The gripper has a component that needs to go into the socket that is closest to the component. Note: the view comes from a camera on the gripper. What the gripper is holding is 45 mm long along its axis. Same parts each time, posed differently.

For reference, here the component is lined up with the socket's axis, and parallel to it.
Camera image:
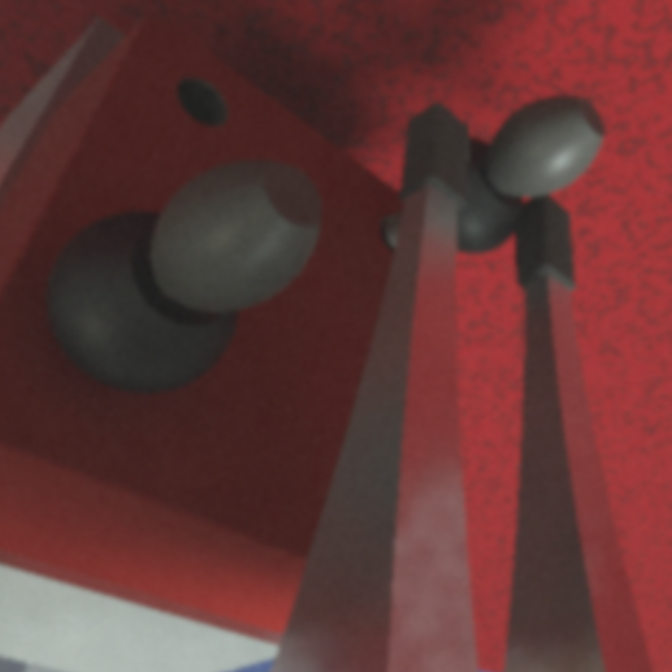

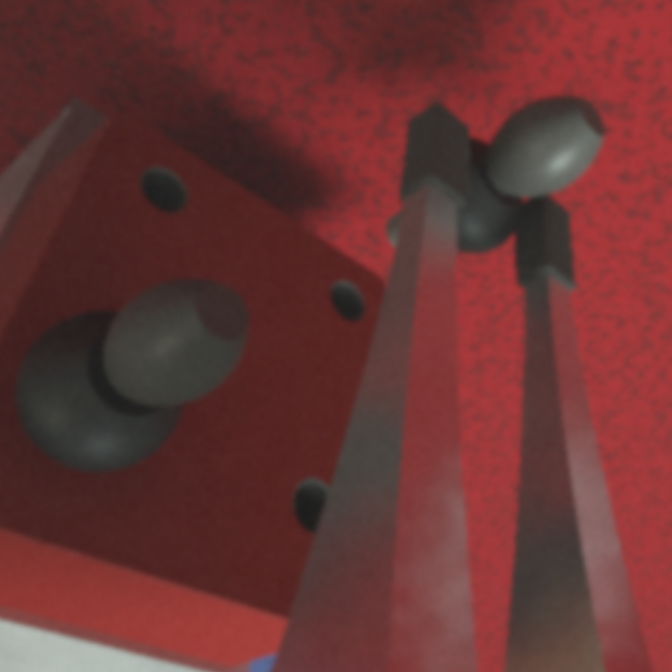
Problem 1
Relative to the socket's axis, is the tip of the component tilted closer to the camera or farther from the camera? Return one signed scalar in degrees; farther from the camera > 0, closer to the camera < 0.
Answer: 0
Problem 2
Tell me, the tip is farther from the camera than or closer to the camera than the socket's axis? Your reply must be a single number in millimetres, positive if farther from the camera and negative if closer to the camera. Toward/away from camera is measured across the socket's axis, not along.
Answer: -4.6
